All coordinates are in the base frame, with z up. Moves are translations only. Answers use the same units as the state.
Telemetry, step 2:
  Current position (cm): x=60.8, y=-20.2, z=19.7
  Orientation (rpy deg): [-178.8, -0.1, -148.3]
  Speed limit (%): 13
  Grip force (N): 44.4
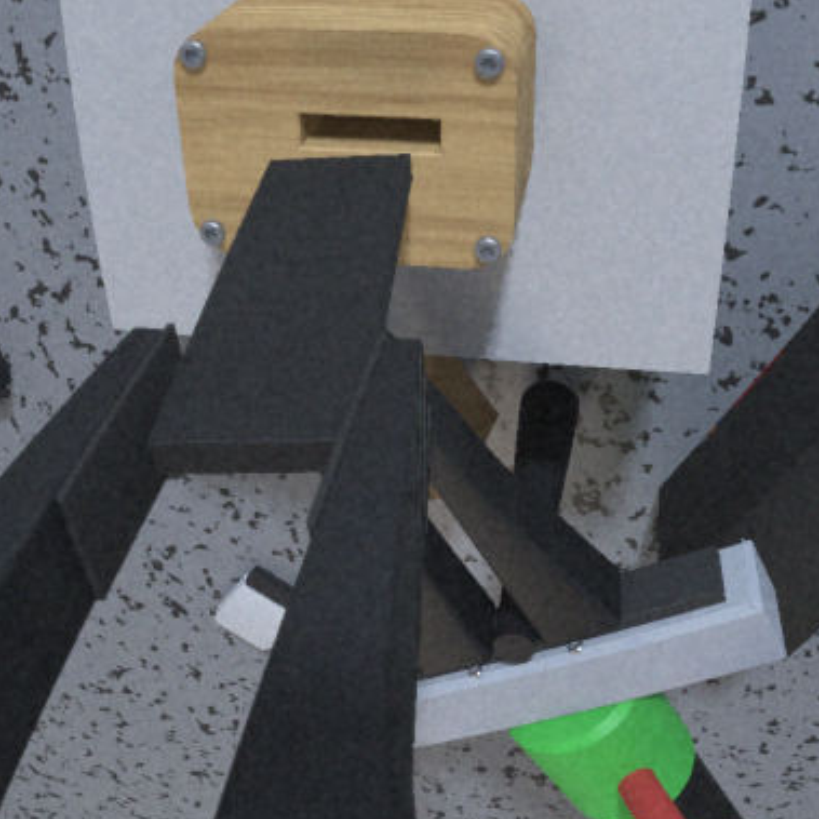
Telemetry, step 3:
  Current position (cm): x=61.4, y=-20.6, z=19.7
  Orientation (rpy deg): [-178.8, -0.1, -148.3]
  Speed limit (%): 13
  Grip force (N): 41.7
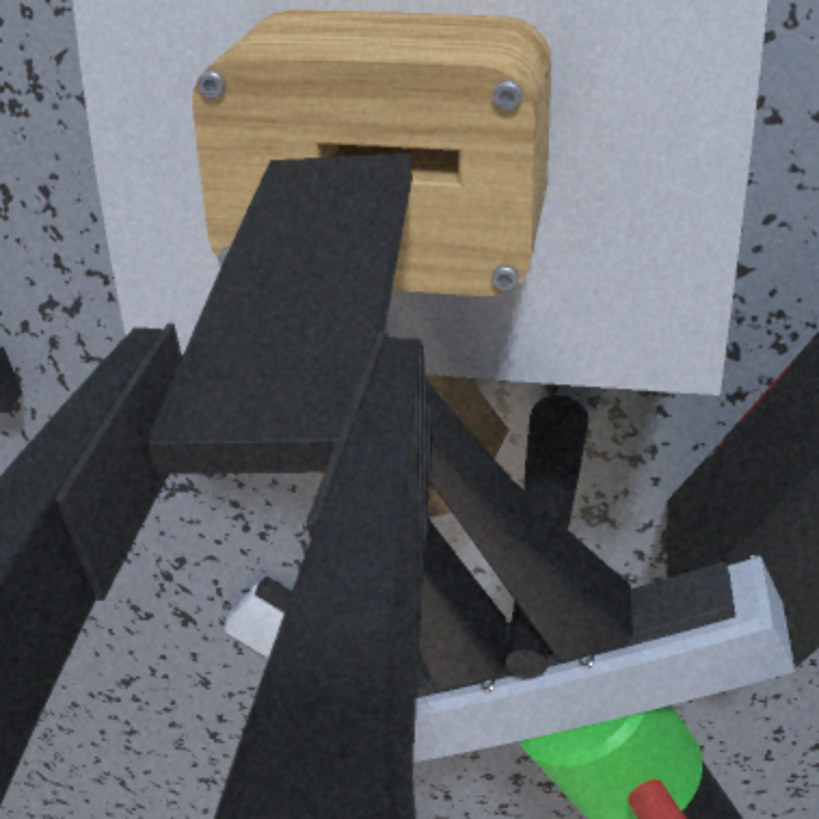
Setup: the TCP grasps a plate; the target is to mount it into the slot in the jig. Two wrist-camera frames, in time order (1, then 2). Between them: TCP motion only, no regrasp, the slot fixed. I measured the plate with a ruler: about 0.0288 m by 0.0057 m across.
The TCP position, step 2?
x=60.8, y=-20.2, z=19.7
